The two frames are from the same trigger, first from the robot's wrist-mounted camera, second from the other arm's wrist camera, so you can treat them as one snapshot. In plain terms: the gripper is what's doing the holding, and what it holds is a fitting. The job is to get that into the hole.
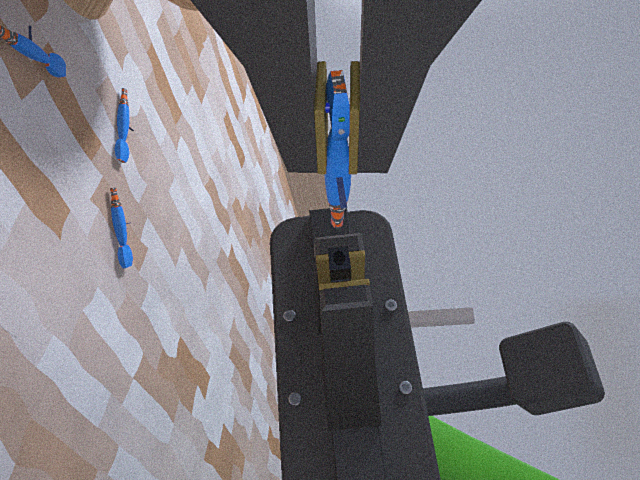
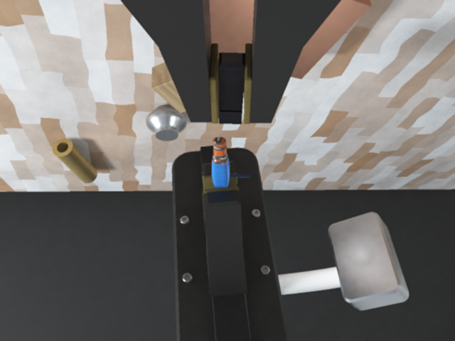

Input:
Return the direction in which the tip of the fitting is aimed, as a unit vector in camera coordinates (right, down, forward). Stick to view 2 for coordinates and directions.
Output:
[-0.02, -0.56, -0.83]

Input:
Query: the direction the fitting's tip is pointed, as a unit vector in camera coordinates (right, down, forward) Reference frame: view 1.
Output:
[0.04, 0.54, 0.84]

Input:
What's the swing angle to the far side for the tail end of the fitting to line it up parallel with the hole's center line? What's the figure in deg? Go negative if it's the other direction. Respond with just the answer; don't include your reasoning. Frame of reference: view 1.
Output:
+1.1

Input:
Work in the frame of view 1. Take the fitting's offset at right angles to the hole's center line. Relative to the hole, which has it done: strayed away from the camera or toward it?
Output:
away

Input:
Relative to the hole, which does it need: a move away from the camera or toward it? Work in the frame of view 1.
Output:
toward

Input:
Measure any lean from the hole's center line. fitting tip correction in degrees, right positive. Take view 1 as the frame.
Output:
1.9

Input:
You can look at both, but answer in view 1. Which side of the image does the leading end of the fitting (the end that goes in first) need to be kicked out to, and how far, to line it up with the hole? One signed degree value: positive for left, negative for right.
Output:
-1.9°

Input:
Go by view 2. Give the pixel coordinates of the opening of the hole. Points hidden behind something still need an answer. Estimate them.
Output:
(230, 117)

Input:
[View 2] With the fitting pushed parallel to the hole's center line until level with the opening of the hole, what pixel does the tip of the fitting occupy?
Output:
(219, 117)

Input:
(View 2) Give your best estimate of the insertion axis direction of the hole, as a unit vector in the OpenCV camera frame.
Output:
[0.00, -0.53, -0.85]

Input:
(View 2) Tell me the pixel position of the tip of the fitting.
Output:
(219, 140)

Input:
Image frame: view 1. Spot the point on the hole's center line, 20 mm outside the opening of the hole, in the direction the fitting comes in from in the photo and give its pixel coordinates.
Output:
(337, 216)

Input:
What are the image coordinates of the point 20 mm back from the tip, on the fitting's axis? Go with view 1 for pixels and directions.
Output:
(337, 173)

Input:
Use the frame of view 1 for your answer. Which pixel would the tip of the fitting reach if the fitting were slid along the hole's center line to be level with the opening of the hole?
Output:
(338, 247)

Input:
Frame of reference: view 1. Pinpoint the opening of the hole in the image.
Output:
(339, 257)

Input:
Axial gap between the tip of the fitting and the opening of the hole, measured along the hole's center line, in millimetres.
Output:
13 mm

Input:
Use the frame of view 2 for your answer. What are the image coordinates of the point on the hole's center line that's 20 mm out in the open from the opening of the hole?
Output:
(229, 152)

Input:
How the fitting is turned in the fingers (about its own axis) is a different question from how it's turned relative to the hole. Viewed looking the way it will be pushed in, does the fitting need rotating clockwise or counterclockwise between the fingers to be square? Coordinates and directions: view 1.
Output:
clockwise

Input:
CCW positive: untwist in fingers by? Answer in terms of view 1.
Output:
-7.9°

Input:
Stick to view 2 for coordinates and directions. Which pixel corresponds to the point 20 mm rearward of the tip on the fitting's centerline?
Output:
(220, 171)

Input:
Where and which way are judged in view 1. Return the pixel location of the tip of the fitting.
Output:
(337, 221)

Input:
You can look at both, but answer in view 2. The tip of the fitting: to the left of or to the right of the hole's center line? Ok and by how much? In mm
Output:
Left, 4 mm

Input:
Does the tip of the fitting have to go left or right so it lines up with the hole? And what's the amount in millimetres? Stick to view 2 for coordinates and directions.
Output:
Right, 4 mm
